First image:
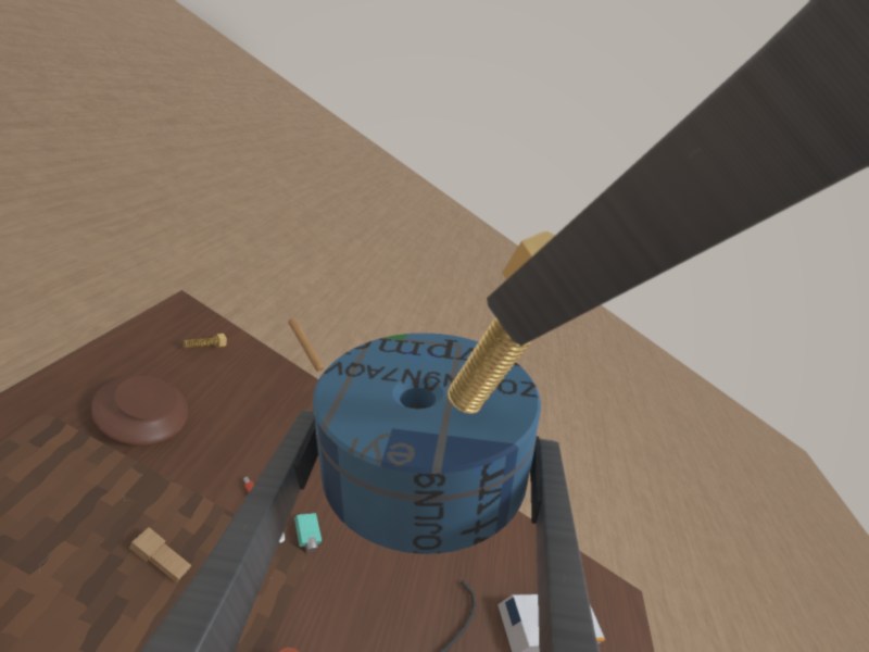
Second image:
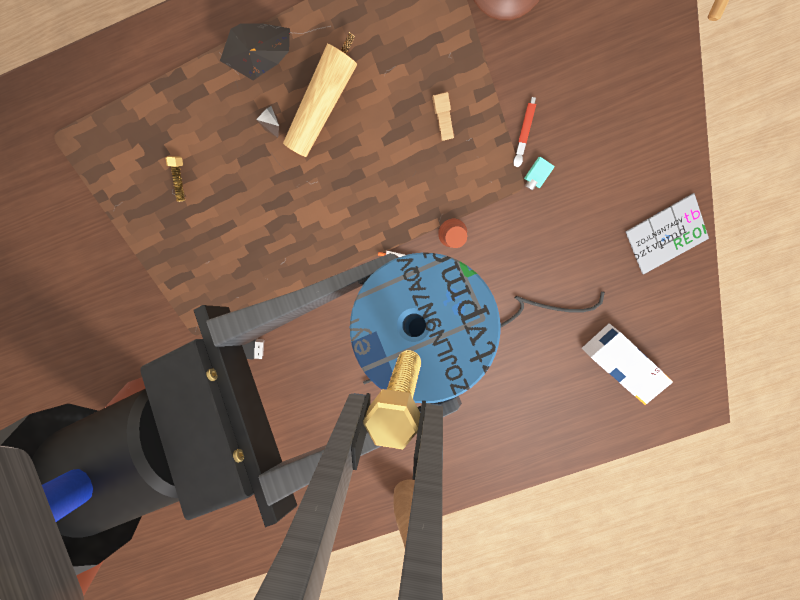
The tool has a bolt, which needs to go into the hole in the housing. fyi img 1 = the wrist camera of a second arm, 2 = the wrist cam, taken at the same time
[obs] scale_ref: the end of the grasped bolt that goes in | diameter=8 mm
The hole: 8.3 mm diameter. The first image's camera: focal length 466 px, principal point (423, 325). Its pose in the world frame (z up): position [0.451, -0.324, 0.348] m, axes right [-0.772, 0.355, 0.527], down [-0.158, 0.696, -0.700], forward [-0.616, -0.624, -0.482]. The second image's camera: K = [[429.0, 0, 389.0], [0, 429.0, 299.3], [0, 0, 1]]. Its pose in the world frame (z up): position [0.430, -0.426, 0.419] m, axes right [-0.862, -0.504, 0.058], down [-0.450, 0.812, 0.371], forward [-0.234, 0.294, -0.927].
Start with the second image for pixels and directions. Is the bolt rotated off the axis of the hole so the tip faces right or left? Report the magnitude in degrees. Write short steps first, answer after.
Tip at (409, 360)
30 mm back along its center line: (395, 409)
If it were straight, that would be at (396, 362)
The difference has a component of 3.0 px left
At about 3.73 px/mm, that's 3.0 / 3.73 = 0.8 mm
Its tail end leans asin(0.8 / 30) = 2° that way, so its tip points right
=> right, 2°
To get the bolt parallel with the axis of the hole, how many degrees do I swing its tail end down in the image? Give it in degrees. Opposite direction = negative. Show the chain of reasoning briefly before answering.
Tip at (409, 360)
30 mm back along its center line: (395, 409)
If it were straight, that would be at (396, 362)
The difference has a component of 47.1 px down in the image
At about 3.83 px/mm, that's 47.1 / 3.83 = 12.3 mm
Its tail end leans asin(12.3 / 30) = 24° that way, so its tip points up in the image
=> -24
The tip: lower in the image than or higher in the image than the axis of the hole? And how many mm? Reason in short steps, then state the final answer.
Tip at (409, 360), hole at (413, 324)
Gap along the axis ≈ 4.1 mm
Pushed straight in, it lands at (410, 360)
Its miss has a component of 35.3 px down in the image
Scale that way ≈ 2.93 px/mm
Offset = 35.3 / 2.93 = 12.0 mm
=> lower, 12.0 mm
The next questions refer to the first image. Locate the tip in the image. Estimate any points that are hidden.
(464, 398)
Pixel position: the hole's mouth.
(417, 392)
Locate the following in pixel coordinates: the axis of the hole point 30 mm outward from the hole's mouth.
(420, 269)
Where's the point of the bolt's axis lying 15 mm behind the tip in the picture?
(496, 352)
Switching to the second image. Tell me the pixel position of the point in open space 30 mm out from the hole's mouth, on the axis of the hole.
(402, 318)
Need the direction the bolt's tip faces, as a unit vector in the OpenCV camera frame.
[0.17, -0.30, 0.94]
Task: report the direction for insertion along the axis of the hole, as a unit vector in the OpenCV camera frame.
[0.16, 0.12, 0.98]
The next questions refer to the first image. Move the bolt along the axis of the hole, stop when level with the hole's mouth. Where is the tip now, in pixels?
(462, 413)
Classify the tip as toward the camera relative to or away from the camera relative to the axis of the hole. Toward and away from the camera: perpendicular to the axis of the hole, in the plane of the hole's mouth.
toward
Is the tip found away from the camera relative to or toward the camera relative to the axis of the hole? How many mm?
toward, 6.7 mm
